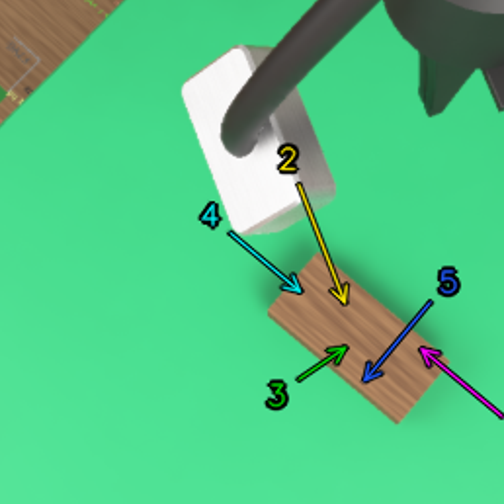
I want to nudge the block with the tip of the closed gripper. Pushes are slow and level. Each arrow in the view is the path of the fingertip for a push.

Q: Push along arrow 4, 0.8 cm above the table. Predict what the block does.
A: It slides along with almost no turn.
